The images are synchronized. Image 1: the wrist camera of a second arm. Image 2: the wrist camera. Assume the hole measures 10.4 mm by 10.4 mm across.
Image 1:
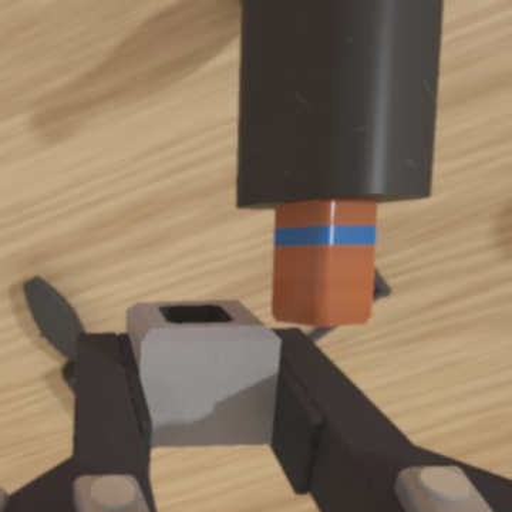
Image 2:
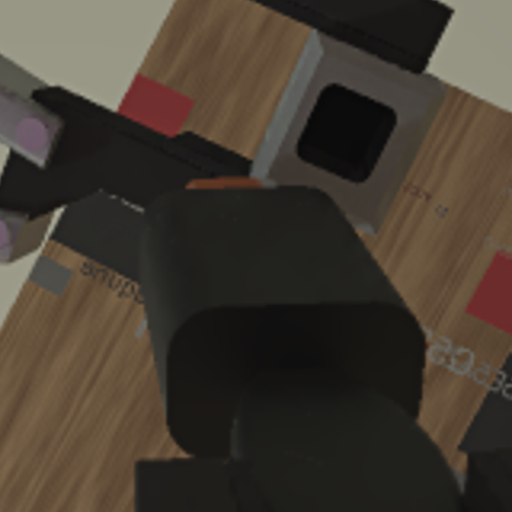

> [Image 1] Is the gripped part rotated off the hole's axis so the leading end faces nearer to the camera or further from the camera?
Nearer
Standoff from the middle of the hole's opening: 1.2 mm
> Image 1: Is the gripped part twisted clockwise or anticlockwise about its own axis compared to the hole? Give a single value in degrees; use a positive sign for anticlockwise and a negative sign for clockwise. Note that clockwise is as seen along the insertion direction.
23
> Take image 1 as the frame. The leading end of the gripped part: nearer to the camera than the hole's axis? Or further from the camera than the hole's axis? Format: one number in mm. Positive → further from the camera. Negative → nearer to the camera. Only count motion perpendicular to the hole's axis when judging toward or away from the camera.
-4.7
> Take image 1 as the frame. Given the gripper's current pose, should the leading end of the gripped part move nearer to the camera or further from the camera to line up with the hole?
Further
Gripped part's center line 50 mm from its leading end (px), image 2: (282, 355)
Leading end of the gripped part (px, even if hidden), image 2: (223, 214)
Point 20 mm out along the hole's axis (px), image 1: (200, 183)
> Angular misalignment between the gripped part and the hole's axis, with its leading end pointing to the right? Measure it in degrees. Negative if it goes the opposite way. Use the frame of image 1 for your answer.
3
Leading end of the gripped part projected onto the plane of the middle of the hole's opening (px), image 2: (223, 212)
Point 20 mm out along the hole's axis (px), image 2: (351, 158)
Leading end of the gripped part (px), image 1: (319, 322)
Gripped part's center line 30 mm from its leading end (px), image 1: (329, 101)
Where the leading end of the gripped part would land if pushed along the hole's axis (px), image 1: (318, 330)
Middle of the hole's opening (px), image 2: (345, 134)
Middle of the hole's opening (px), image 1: (194, 313)
